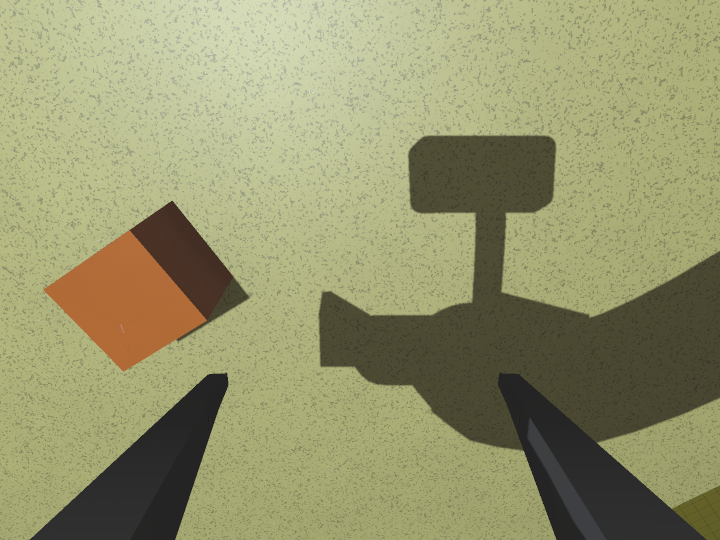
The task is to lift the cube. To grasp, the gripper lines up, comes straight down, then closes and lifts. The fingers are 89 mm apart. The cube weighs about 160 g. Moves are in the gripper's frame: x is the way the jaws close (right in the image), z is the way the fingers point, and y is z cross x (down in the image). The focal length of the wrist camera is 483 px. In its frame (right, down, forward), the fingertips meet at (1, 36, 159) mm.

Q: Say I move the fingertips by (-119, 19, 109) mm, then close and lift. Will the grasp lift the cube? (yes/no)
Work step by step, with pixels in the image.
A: Open fingertips: (63, 291) and (225, 291)
Their height above the table: 30 mm
Way in: clear.
The fingers overlap it by 26 mm from their tips.
Width at the pads: 70 mm
Once gripped, the pads press on it about 15° from head-on.
Weight: about 160 g
Center of mass: (148, 282), 5 mm horizontally from the middle of where it's gripped
The pads can hold that.
Answer: yes
